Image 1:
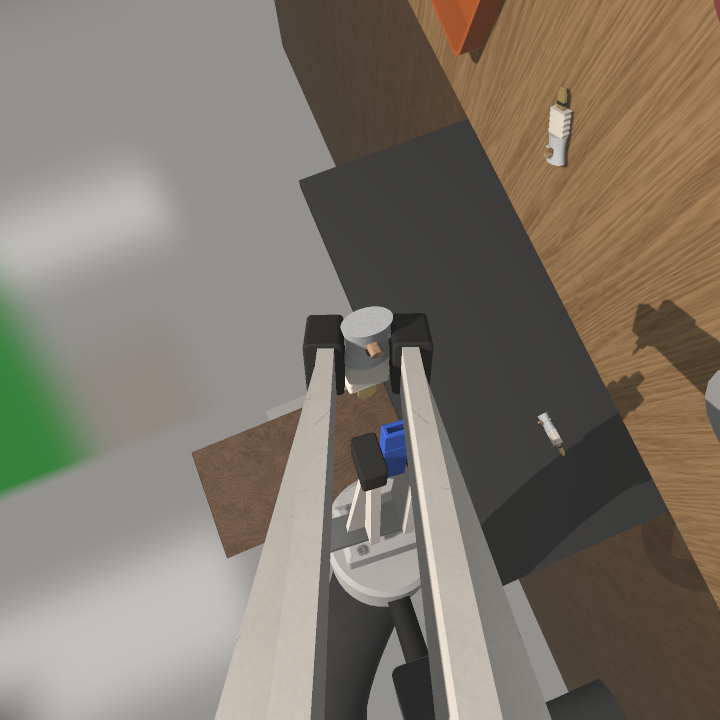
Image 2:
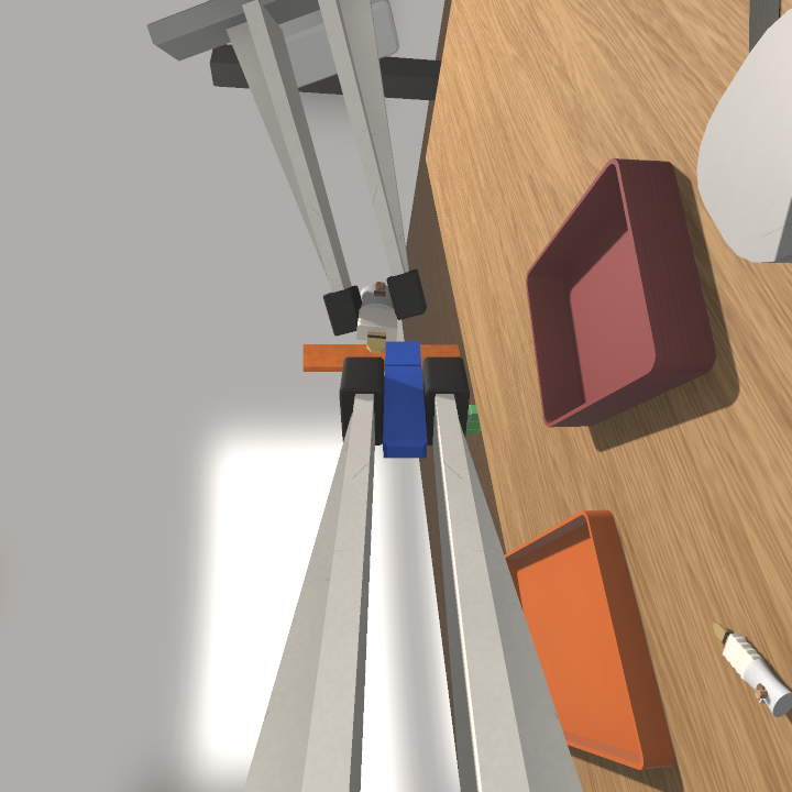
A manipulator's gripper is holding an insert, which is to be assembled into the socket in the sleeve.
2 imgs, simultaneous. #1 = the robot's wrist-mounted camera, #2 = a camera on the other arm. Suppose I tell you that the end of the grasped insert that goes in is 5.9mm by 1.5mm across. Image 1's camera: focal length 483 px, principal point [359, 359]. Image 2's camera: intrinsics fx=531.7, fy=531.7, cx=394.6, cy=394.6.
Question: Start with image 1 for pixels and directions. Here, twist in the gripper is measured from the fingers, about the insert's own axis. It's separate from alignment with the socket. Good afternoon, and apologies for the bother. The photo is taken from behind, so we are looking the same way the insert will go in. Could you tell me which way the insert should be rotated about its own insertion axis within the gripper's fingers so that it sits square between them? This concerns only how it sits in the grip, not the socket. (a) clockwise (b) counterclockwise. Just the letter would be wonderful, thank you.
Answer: a

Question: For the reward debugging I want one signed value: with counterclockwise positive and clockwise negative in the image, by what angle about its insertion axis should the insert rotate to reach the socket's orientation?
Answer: -6°

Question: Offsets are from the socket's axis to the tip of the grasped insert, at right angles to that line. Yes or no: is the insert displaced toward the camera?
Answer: No

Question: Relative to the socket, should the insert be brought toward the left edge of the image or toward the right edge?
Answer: It should be brought toward the right edge.

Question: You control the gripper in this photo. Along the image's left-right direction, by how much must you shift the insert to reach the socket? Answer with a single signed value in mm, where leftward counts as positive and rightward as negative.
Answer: -10.4 mm

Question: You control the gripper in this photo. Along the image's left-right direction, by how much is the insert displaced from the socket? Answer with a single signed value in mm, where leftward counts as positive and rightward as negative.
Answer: +10.4 mm
